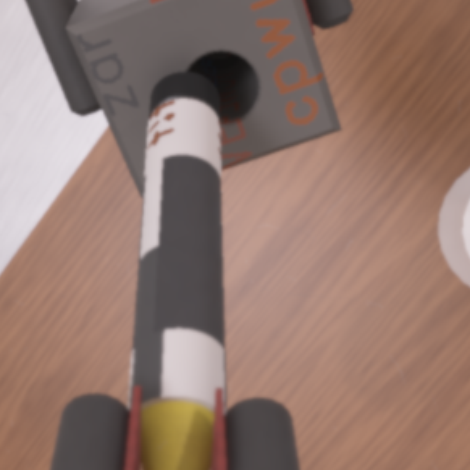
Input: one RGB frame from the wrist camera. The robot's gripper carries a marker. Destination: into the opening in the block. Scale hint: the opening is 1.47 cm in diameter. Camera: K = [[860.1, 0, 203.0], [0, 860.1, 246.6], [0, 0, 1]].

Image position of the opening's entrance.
(221, 89)
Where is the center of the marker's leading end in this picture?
(184, 98)
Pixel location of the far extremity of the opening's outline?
(221, 125)
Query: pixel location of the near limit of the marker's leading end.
(183, 73)
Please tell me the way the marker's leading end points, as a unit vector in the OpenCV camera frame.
[0.00, -0.70, 0.71]
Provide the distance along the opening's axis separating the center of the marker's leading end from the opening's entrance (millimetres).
1.7 mm
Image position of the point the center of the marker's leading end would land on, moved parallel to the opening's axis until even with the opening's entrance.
(185, 95)
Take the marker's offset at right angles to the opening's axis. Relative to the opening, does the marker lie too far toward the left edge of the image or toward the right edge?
It lies too far toward the left edge.
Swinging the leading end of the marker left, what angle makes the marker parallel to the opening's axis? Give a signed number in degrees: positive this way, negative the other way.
1
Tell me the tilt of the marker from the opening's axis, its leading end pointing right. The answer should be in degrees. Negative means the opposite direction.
1
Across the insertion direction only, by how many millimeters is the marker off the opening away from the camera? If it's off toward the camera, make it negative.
+1.1 mm
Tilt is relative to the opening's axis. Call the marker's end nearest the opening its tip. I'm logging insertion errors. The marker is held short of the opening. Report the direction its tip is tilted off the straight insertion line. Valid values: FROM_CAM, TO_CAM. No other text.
TO_CAM
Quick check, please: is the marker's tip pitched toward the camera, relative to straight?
Yes
